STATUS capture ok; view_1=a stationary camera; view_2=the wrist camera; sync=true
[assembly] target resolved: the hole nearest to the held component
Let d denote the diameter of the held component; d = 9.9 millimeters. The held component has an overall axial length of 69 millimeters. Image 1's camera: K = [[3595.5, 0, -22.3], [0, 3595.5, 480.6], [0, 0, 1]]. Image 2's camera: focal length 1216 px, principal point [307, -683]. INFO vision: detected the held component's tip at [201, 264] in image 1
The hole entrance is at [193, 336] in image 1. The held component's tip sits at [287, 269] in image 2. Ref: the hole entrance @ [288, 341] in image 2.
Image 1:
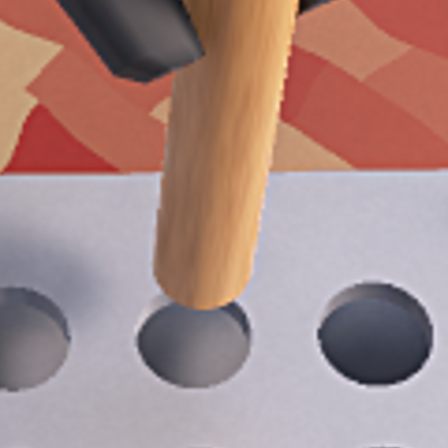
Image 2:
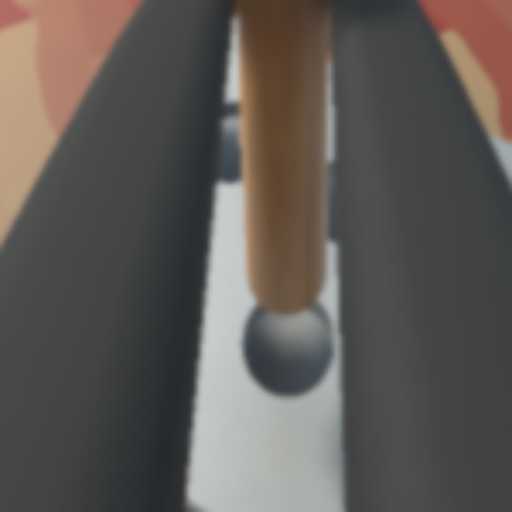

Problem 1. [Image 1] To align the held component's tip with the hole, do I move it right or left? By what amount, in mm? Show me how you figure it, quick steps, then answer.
Tip at [201, 264], hole at [193, 336]
Gap along the axis ≈ 15.6 mm
Pushed straight in, it lands at [191, 333]
Its miss has a component of 2.4 px left
Scale that way ≈ 9.76 px/mm
Offset = 2.4 / 9.76 = 0.2 mm
Answer: right, 0.2 mm
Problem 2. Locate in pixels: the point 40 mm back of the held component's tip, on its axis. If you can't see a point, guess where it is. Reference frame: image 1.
[230, 60]
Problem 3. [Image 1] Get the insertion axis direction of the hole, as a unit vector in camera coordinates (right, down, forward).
[-0.01, 0.40, 0.92]
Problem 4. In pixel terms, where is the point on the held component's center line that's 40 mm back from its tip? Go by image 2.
[283, 42]
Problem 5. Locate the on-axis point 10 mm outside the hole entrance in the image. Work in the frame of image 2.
[287, 293]
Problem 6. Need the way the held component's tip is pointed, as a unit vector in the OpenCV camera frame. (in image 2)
[0.00, 0.92, 0.39]
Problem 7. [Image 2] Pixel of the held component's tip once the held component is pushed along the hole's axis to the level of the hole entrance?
[288, 344]
